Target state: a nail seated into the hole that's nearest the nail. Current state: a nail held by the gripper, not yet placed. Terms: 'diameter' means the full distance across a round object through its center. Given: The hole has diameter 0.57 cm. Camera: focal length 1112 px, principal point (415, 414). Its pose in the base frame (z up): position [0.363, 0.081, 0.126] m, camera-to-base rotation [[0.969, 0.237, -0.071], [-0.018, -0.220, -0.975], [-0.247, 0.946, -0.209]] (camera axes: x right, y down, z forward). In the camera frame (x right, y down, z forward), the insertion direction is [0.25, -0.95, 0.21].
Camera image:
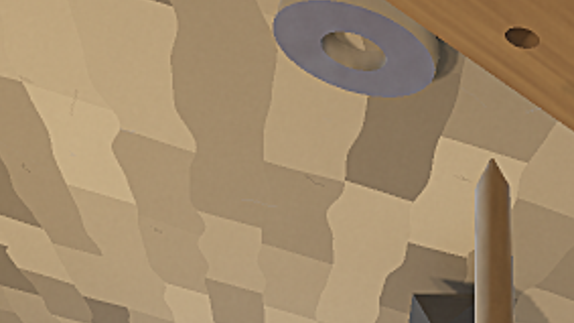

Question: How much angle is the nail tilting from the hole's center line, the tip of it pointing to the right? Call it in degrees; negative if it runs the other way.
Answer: -9
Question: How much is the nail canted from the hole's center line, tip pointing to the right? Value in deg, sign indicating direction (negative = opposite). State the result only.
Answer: -9
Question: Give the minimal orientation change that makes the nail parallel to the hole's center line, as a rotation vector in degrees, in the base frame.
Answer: [31, -11, 0]
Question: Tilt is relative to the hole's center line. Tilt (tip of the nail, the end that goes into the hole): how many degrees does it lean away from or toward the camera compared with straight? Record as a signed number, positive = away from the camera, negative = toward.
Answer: 32°
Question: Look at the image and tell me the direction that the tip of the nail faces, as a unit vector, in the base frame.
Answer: [-0.18, -0.51, -0.84]
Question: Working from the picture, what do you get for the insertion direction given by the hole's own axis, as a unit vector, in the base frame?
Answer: [0.00, 0.00, -1.00]
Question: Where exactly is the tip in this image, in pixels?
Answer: (492, 160)
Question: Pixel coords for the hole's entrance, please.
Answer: (522, 38)
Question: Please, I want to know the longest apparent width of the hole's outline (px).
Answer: 36
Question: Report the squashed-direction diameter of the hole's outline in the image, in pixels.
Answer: 20
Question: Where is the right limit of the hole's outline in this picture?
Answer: (539, 42)
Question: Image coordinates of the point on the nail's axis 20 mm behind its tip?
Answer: (493, 240)
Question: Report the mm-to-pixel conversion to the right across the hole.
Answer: 6.3
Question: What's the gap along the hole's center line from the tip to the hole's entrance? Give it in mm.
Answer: 21 mm
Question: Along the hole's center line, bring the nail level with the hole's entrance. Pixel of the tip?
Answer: (522, 44)
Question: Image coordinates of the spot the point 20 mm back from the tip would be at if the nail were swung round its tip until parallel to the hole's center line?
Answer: (461, 278)
